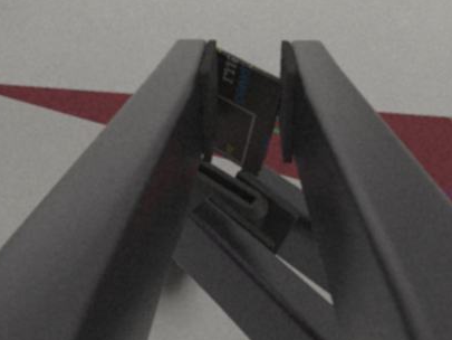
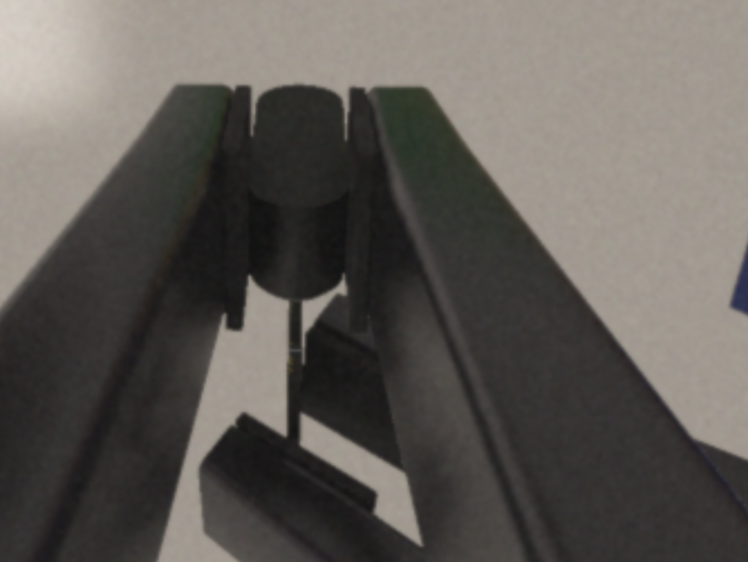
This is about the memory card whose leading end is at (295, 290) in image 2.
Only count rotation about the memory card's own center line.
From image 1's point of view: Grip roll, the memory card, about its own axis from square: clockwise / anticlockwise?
clockwise
